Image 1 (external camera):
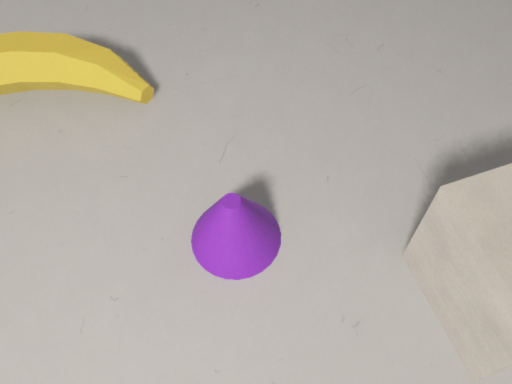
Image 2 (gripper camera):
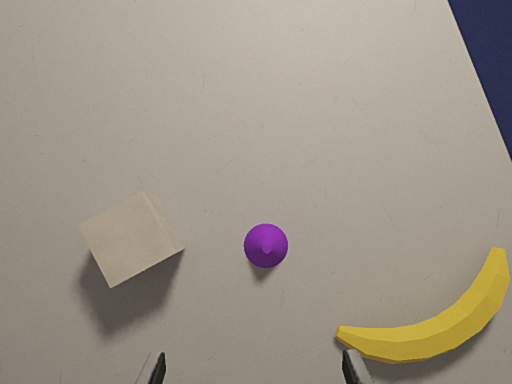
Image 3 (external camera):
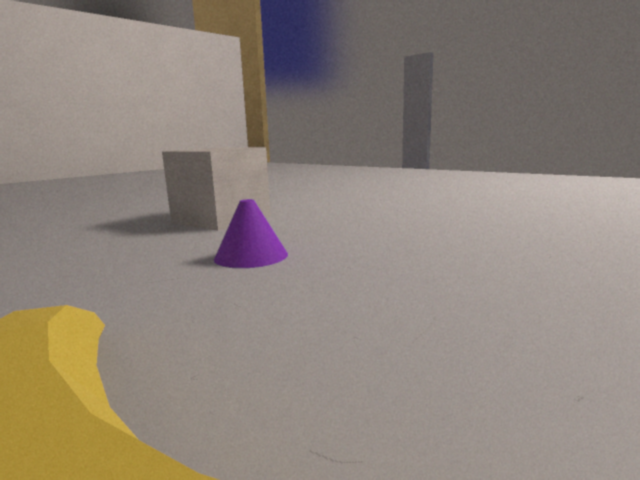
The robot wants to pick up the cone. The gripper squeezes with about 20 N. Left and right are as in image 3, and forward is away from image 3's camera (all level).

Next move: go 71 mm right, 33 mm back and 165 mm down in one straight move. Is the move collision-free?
Yes.
